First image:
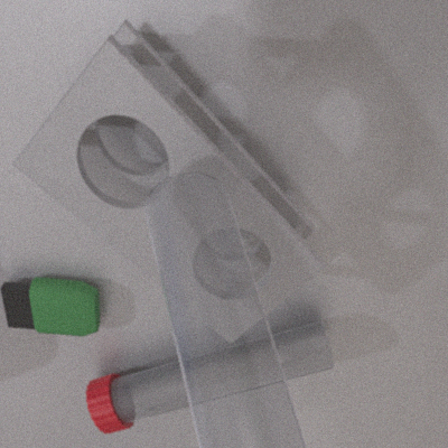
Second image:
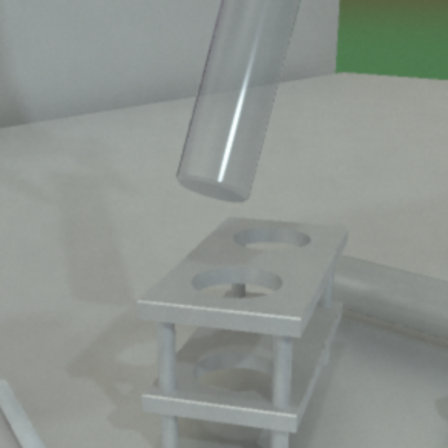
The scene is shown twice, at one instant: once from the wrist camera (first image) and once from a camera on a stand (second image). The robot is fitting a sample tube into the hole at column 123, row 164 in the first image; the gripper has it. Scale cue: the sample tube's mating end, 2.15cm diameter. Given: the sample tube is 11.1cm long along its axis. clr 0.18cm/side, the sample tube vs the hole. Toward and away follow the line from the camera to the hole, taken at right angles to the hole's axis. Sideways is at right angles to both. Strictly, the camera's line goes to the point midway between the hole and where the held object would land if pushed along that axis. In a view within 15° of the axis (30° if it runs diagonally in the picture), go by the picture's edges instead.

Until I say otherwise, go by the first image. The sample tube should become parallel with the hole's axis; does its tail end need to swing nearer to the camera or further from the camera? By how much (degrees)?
Nearer, 20°

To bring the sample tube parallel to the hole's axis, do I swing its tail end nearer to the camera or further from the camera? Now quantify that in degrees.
Nearer, 20°

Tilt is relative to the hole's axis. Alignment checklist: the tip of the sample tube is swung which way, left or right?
left

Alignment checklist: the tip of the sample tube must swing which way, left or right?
right

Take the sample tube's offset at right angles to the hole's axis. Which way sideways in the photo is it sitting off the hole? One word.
right

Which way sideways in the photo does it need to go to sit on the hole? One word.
left
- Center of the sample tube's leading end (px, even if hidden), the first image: (186, 203)
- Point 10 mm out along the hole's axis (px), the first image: (118, 177)
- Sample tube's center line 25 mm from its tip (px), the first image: (208, 284)
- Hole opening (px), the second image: (236, 281)
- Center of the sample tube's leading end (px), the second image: (211, 191)
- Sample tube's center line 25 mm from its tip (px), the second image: (234, 104)
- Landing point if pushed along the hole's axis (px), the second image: (212, 261)
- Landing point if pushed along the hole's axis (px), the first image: (190, 174)

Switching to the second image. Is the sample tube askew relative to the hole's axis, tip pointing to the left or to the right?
Left

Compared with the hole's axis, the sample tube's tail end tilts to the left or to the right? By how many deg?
Right, 15°

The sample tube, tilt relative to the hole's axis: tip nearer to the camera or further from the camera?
Nearer

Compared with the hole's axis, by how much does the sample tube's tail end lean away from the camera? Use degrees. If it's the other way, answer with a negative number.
25
